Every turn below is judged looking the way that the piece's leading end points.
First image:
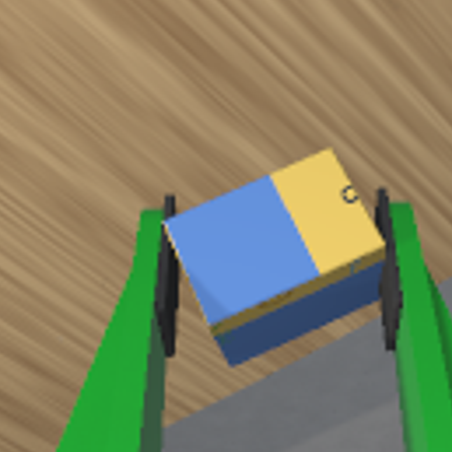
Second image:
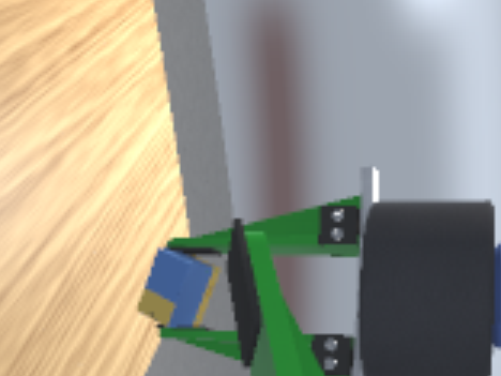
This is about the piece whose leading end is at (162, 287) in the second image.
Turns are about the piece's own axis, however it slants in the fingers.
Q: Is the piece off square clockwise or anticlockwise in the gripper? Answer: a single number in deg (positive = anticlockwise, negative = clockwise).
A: 23

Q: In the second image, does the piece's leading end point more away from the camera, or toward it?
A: toward
